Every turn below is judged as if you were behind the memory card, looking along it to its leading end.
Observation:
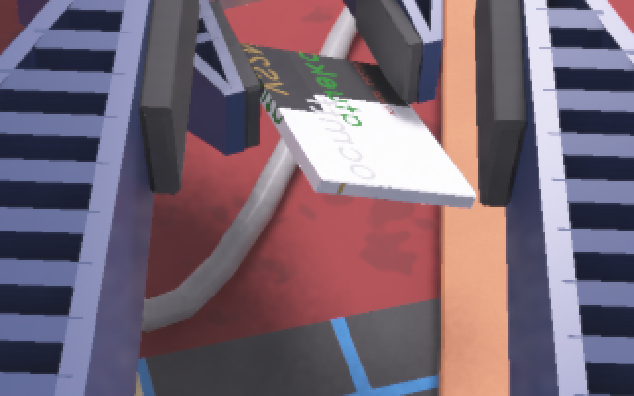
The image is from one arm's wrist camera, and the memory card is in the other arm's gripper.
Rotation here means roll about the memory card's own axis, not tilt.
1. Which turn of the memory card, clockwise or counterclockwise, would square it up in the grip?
Clockwise
